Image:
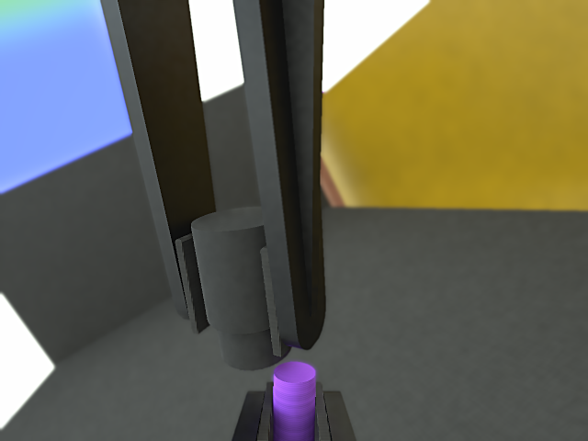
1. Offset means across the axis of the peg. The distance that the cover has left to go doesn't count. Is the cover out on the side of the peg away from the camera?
Yes
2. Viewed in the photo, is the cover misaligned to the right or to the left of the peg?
Left
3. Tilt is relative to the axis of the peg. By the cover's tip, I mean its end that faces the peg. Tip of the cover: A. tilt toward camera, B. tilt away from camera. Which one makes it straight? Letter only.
A
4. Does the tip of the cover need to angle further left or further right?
Further left
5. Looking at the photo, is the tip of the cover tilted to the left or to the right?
To the right.
